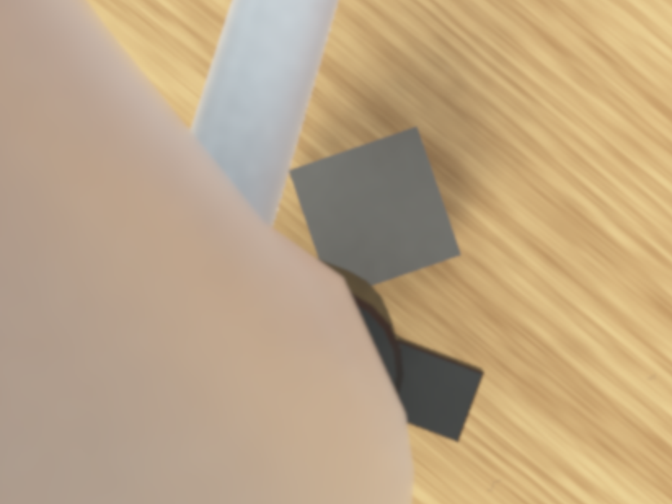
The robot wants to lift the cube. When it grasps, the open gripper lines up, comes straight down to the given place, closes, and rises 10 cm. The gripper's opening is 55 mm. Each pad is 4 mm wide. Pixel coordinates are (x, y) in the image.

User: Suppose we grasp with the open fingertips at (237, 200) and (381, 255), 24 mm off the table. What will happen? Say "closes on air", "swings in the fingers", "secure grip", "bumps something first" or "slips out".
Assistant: bumps something first
